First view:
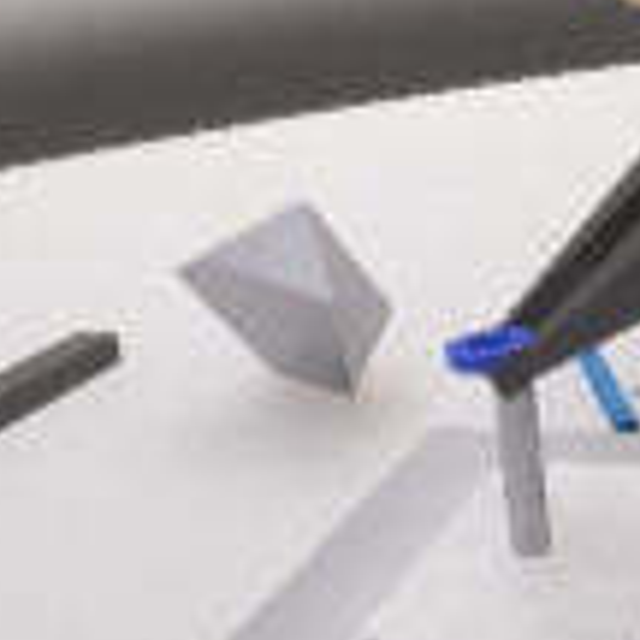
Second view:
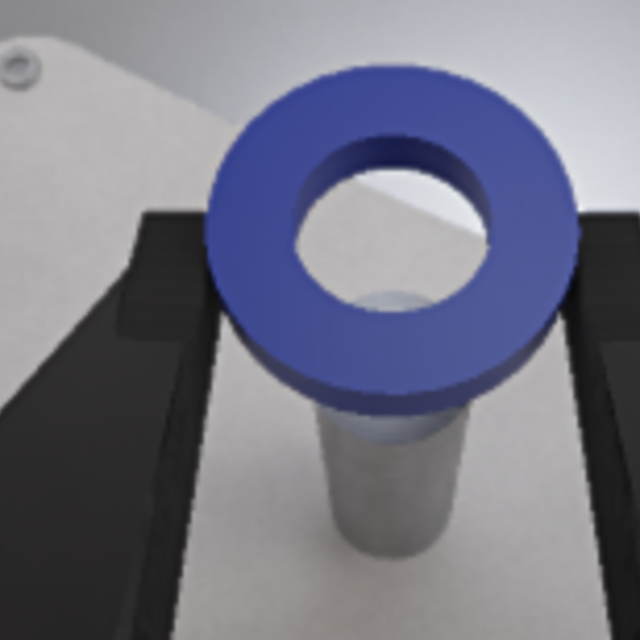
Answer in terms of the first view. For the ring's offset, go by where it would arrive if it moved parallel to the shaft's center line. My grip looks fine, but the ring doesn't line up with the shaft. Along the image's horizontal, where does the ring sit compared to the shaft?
To the left of it.
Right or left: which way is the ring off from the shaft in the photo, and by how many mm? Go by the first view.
Left, 4.7 mm
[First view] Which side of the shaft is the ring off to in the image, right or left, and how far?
Left, 4.7 mm
